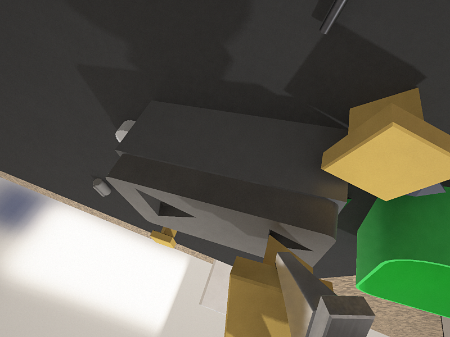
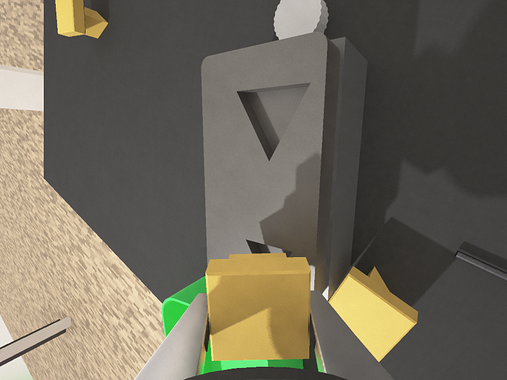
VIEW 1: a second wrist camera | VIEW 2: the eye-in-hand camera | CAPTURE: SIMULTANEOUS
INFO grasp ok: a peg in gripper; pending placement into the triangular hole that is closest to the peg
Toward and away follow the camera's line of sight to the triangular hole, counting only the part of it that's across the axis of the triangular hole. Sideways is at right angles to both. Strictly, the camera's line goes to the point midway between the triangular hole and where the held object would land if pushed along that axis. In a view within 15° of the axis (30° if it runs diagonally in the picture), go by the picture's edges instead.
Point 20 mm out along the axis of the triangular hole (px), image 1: (276, 274)
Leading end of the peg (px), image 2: (257, 268)
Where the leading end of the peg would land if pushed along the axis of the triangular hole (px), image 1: (284, 242)
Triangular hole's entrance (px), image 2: (267, 259)
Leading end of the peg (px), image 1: (281, 259)
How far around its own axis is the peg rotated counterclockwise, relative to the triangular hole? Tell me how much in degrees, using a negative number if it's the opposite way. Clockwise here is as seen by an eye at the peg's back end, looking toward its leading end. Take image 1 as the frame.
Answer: +2
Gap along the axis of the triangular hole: 10.7 mm
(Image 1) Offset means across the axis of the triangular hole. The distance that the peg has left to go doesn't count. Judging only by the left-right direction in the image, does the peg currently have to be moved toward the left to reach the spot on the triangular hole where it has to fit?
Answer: Yes
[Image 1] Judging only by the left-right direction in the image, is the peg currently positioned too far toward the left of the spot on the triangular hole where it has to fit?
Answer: No
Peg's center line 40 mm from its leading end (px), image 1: (272, 319)
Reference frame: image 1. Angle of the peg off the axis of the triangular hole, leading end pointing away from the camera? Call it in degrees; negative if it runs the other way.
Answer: +34
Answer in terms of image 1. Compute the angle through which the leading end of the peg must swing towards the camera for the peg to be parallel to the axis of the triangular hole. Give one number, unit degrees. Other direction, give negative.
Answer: +34
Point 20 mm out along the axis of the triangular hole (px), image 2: (248, 273)
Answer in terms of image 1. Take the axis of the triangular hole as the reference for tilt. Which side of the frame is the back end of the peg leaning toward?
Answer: Right
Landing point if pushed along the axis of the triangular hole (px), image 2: (267, 261)
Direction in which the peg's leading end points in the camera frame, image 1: [0.31, -0.35, 0.89]
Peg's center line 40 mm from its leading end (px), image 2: (259, 314)
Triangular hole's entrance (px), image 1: (282, 242)
